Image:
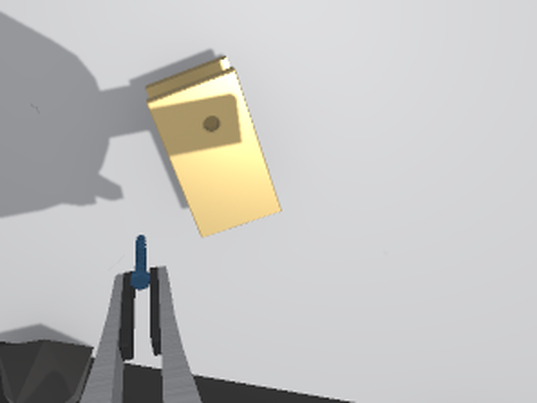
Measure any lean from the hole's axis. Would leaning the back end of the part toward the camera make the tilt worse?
Yes
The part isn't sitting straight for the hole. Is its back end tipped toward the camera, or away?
Toward
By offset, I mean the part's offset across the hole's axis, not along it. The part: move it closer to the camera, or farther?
Closer
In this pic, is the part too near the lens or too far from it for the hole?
Too far
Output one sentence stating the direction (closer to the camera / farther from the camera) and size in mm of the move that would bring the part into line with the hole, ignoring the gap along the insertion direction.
Move it 28.8 mm closer to the camera.
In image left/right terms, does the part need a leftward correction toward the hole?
No
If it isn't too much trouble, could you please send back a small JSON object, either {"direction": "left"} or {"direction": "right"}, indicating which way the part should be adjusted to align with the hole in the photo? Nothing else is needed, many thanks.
{"direction": "right"}
